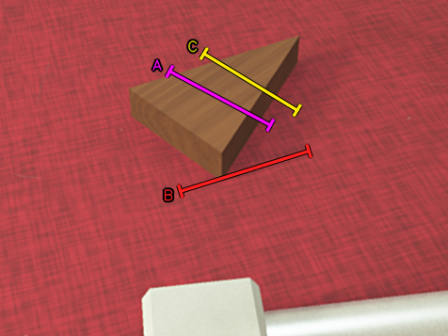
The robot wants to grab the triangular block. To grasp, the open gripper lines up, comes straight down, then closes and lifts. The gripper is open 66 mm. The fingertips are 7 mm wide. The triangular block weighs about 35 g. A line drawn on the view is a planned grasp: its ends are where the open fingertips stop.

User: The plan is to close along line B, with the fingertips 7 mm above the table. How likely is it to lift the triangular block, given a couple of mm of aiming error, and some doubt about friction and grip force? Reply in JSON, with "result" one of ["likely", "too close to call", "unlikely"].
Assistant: {"result": "unlikely"}
